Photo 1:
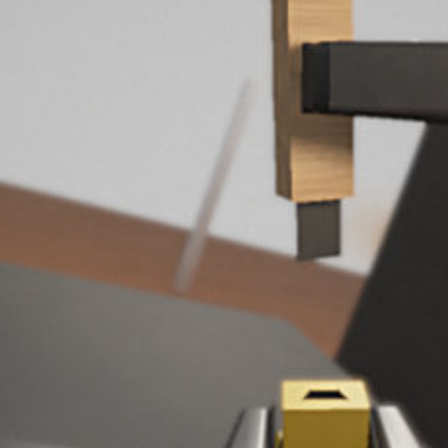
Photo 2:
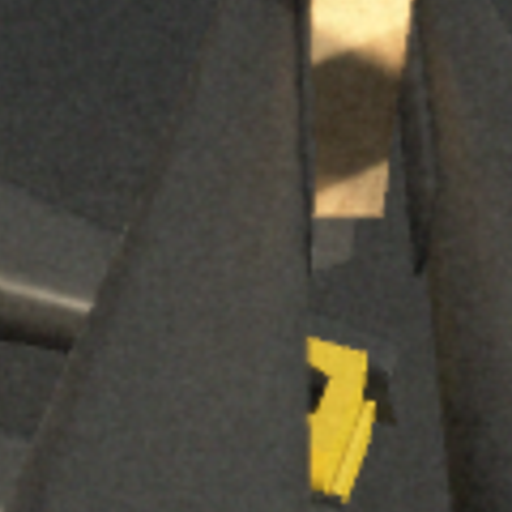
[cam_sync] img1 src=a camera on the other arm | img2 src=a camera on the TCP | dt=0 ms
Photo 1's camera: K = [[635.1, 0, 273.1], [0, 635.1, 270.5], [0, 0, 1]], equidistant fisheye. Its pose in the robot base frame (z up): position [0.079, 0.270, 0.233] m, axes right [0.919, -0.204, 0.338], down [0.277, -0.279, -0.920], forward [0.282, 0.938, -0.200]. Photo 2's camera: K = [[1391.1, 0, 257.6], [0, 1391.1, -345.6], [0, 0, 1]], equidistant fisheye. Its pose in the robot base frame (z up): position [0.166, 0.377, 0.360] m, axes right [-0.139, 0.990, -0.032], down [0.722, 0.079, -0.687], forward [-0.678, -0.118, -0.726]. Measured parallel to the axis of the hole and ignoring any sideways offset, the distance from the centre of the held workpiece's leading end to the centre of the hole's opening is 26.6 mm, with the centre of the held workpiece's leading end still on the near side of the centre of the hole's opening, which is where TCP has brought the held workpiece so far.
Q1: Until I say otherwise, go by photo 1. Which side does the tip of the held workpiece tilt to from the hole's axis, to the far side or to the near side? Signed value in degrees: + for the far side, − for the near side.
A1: 0
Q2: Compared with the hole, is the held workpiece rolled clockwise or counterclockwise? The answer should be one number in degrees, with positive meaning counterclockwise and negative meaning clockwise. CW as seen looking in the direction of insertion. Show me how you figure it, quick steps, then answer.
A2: Across its tip, its midline runs from [292, 259] to [336, 254]
Matched to the hole, that would run from [291, 257] to [338, 256]
So it's rolled about 20° counterclockwise
=> 20
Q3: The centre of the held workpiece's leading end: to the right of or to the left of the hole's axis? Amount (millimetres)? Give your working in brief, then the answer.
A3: Tip at [314, 257], hole at [324, 394]
Gap along the axis ≈ 26.6 mm
Pushed straight in, it lands at [311, 392]
Its miss has a component of 13.1 px left
Scale that way ≈ 5.29 px/mm
Offset = 13.1 / 5.29 = 2.5 mm
=> Left, 2.5 mm
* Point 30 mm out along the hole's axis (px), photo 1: [329, 239]
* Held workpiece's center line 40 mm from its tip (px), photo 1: [311, 24]
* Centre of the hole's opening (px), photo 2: [305, 390]
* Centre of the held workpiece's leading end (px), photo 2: [330, 242]
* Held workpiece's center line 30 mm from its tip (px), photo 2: [351, 36]
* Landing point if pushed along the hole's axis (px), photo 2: [318, 376]
